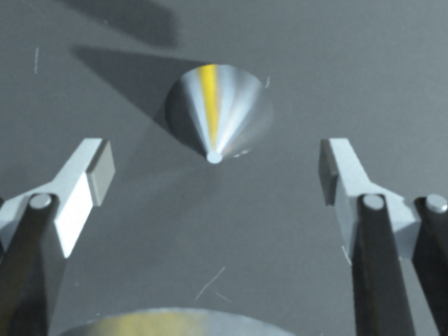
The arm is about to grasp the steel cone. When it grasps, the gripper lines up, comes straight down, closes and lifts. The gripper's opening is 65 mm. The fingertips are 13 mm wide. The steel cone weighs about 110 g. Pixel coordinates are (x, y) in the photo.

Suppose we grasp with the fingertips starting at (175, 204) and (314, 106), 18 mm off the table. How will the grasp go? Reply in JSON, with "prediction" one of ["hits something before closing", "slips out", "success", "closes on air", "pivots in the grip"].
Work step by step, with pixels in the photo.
Way in: clear.
The fingers overlap it by 6 mm from their tips.
They meet a corner or a slope.
That's too steep for friction to hold.
Answer: {"prediction": "slips out"}
